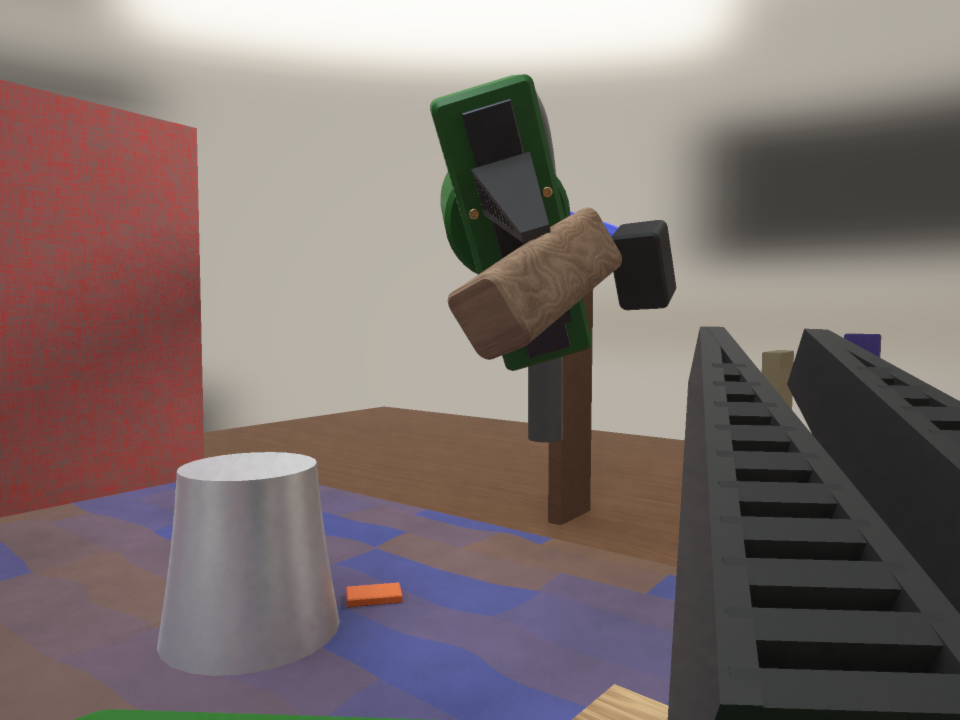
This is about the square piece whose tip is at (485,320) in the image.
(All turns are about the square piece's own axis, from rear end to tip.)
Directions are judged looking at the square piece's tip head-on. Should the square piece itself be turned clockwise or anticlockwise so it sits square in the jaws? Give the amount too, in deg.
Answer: 20 degrees clockwise
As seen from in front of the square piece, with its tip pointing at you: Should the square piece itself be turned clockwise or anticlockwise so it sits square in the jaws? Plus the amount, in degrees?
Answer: 20 degrees clockwise
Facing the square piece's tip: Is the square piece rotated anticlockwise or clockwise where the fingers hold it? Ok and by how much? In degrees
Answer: 20 degrees anticlockwise
